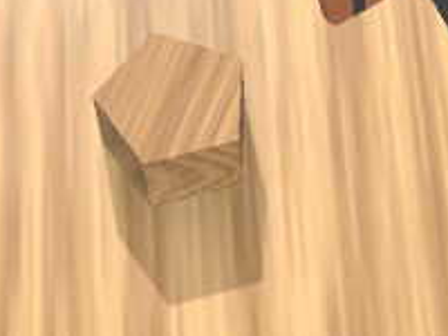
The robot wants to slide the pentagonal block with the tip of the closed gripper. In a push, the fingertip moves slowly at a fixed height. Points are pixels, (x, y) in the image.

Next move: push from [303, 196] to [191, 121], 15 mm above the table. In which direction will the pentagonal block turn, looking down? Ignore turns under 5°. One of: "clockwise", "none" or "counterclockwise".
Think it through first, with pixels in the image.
In the image, it goes mostly left.
The center of mass is at [177, 121]. Projected to the push's height, it's at [175, 112].
The push's line passes through the center of mass.
Pushing left, through the center of mass, slides it with almost no turn.
Answer: none
